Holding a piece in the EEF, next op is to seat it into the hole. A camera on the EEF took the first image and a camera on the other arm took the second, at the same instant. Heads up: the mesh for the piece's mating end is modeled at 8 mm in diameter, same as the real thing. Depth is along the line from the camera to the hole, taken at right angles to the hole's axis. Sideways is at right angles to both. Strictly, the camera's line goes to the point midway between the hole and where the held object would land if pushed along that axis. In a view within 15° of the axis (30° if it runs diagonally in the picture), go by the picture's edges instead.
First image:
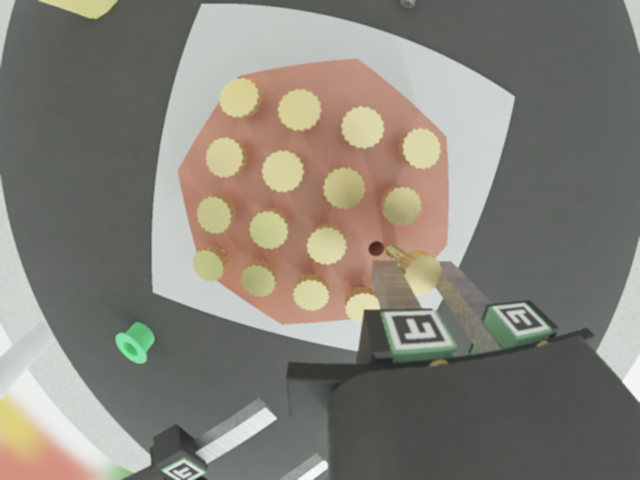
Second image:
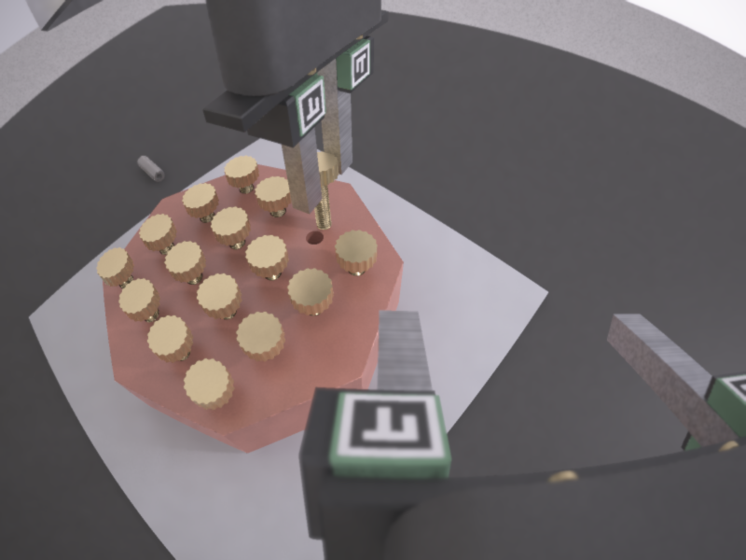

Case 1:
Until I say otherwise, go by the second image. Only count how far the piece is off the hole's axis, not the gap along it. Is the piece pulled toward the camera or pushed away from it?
pushed
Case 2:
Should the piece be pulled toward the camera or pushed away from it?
pulled
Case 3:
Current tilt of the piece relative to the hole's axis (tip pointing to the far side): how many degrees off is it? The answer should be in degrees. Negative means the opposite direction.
-9
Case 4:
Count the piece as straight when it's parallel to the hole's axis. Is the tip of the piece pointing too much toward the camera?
Yes
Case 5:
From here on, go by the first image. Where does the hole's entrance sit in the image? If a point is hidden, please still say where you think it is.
[376, 248]
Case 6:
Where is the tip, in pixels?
[391, 250]
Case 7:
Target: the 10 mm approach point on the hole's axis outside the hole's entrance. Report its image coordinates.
[379, 255]
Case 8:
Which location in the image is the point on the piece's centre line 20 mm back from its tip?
[406, 262]
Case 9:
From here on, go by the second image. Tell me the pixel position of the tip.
[324, 225]
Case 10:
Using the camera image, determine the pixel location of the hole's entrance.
[314, 237]
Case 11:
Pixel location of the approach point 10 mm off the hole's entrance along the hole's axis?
[312, 224]
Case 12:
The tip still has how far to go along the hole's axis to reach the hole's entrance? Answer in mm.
1 mm
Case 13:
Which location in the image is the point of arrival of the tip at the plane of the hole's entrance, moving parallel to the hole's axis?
[324, 226]
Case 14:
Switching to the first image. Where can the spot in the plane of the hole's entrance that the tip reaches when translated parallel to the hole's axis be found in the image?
[391, 250]
